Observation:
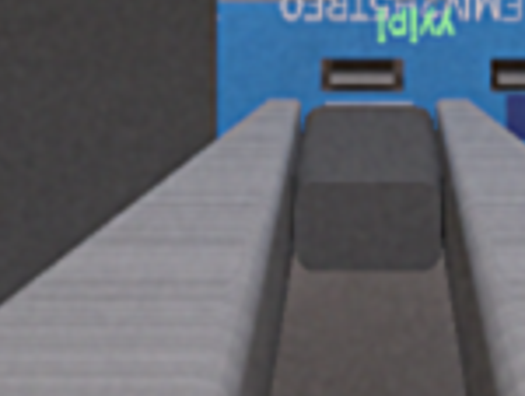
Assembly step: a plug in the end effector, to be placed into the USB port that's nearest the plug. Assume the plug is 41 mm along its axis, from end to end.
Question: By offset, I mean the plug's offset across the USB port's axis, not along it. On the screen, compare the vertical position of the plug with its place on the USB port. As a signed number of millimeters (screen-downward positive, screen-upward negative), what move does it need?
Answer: -2 mm

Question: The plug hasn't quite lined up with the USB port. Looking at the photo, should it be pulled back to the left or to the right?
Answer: It should be pulled back to the left.

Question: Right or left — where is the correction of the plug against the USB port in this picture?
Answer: Left
